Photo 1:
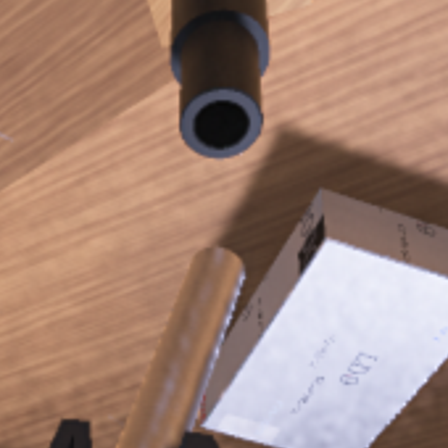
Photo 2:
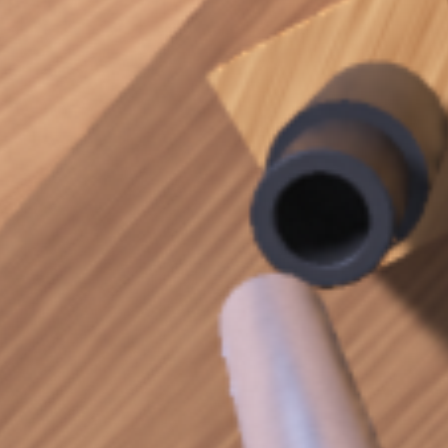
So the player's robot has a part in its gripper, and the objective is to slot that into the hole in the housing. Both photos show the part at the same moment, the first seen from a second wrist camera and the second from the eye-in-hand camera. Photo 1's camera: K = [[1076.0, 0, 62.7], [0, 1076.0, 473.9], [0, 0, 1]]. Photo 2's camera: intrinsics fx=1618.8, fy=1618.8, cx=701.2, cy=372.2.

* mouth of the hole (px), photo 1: [220, 125]
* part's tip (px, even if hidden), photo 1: [218, 267]
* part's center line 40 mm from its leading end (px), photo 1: [152, 444]
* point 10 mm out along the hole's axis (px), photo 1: [221, 160]
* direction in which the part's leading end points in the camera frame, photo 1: [0.31, -0.69, 0.65]
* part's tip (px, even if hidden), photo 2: [273, 322]
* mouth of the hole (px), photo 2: [322, 220]
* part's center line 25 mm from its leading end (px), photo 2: [310, 442]
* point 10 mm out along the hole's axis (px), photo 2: [308, 241]
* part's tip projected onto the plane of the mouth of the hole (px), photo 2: [332, 223]
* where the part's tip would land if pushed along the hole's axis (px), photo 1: [216, 122]

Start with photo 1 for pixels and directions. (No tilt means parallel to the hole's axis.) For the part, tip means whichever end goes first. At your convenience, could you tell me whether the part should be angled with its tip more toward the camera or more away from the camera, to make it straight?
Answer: Toward

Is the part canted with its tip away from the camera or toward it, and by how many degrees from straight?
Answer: Tip away from the camera, 7°

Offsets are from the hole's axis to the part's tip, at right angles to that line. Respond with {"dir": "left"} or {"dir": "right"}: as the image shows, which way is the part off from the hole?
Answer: {"dir": "left"}

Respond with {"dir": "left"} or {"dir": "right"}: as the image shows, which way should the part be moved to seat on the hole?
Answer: {"dir": "right"}

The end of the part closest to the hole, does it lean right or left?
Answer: It leans right.

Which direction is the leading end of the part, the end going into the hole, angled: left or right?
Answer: right

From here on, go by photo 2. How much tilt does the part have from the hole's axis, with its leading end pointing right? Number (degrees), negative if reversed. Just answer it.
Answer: -14

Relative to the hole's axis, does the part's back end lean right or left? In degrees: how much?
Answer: right, 14°

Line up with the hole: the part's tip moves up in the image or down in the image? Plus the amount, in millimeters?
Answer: up, 0.4 mm
